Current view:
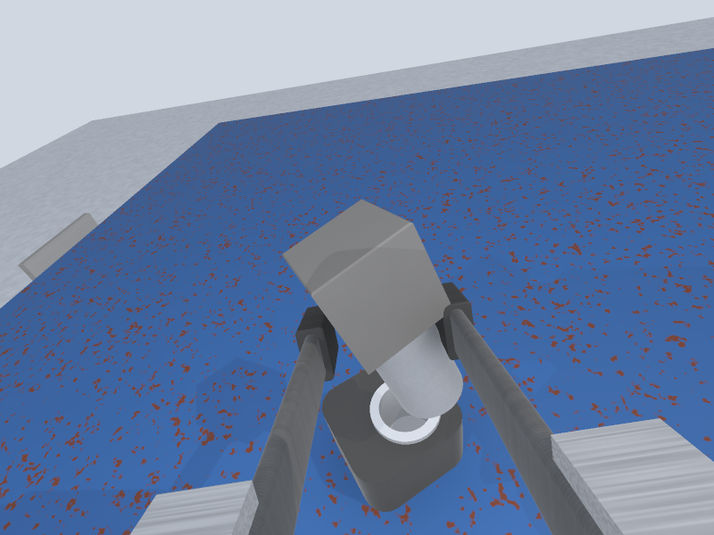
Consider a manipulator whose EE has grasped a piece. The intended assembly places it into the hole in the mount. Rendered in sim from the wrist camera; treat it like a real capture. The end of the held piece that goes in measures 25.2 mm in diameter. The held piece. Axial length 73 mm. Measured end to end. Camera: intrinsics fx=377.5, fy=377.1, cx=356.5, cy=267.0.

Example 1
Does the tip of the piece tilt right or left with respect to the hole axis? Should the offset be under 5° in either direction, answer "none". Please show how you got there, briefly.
Tip at [431, 390]
50 mm back along its center line: [375, 297]
If it were straight, that would be at [421, 294]
The difference has a component of 46.3 px left
At about 3.33 px/mm, that's 46.3 / 3.33 = 13.9 mm
Its back end leans asin(13.9 / 50) = 16° that way, so its tip points right
So: right

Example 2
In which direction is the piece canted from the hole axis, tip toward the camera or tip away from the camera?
toward

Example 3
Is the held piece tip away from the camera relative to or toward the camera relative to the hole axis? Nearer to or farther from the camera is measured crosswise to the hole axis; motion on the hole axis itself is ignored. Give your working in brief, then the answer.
Tip at [431, 390], hole at [404, 406]
Gap along the axis ≈ 41.8 mm
Pushed straight in, it lands at [437, 443]
Its miss has a component of 39.5 px toward the camera
Scale that way ≈ 2.06 px/mm
Offset = 39.5 / 2.06 = 19.2 mm
So: toward

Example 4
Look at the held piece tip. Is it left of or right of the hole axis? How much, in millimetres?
right, 12.3 mm
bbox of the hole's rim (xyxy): [379, 383, 431, 431]
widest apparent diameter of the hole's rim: 52 px
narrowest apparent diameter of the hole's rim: 48 px
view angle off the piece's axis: 39°
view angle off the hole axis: 31°
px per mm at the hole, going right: 2.1
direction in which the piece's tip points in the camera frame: [0.45, 0.74, 0.51]
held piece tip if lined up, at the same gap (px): [394, 353]
